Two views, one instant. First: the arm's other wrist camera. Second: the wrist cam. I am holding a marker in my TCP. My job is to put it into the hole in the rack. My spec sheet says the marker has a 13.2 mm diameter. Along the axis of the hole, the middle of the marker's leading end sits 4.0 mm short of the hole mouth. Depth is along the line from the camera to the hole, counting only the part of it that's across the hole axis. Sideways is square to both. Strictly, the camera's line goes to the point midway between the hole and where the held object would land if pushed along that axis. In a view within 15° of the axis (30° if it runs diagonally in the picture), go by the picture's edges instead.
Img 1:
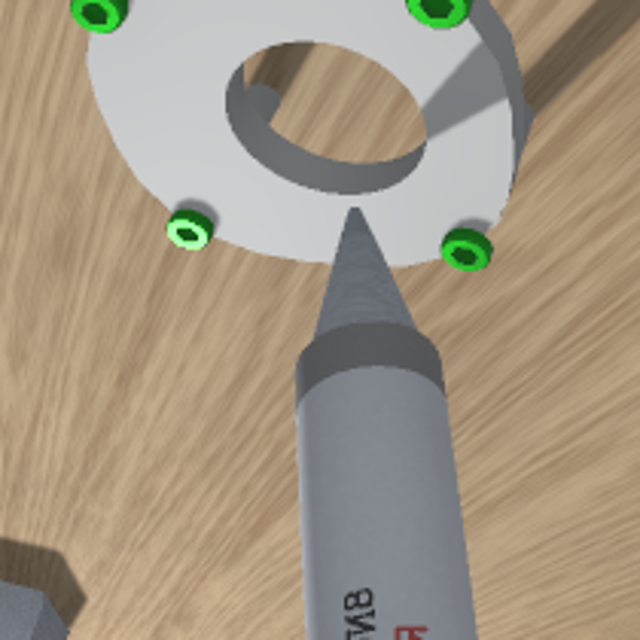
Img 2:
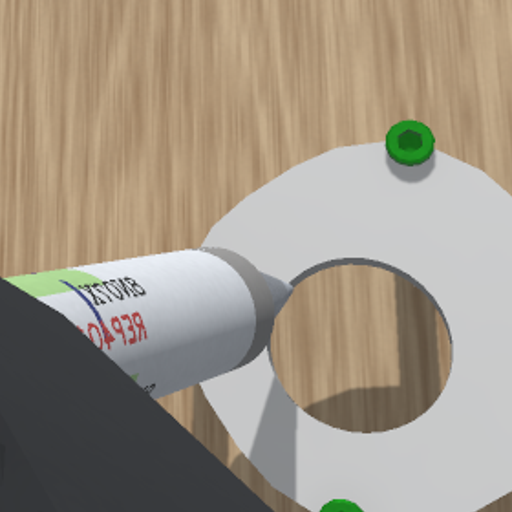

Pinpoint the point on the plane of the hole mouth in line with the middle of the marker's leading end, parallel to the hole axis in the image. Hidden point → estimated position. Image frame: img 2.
(290, 293)

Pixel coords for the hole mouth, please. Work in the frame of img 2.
(356, 343)

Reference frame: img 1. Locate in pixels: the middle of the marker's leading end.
(354, 211)

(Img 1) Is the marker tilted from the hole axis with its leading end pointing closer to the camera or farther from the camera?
Farther

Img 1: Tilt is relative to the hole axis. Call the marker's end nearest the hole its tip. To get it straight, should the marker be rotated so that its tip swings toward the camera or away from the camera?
Toward the camera

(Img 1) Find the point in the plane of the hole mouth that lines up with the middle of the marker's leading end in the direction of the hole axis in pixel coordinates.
(365, 186)

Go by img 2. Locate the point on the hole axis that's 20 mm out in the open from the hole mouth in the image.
(350, 324)

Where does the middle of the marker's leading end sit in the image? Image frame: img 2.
(288, 289)

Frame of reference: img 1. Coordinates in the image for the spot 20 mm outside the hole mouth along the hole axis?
(256, 259)

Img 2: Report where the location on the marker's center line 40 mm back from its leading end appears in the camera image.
(142, 326)

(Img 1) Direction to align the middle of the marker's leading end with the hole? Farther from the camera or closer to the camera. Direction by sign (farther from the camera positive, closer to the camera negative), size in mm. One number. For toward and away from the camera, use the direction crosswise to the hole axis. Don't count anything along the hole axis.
-6.7

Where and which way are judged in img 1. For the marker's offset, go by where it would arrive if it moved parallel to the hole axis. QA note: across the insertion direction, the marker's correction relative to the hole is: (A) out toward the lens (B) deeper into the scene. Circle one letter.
A

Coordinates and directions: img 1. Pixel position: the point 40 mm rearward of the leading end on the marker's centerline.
(381, 526)

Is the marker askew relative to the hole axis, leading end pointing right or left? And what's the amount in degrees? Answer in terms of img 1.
Left, 16.6 deg

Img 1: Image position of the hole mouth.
(324, 122)
